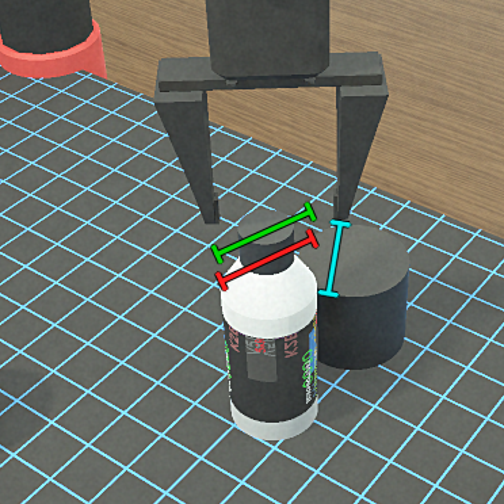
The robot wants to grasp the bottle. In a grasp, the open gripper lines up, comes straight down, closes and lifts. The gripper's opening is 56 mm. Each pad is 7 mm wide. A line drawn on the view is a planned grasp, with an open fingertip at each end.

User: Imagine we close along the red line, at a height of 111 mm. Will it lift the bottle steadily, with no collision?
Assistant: Yes.
